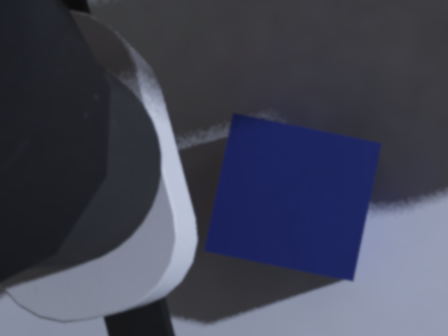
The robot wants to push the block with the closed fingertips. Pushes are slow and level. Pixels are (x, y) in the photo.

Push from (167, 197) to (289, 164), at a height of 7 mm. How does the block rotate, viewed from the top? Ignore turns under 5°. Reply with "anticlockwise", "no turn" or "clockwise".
clockwise
